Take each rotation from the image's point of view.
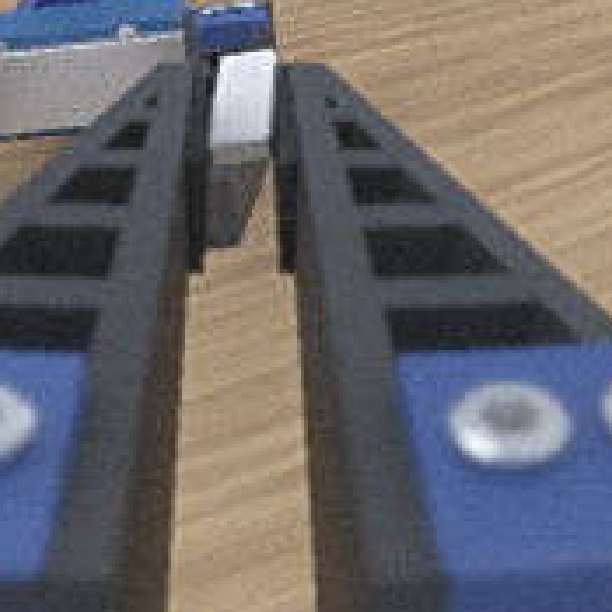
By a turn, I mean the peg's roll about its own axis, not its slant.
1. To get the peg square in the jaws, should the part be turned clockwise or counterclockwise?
clockwise
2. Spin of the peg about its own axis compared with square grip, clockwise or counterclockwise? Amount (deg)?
11° counterclockwise
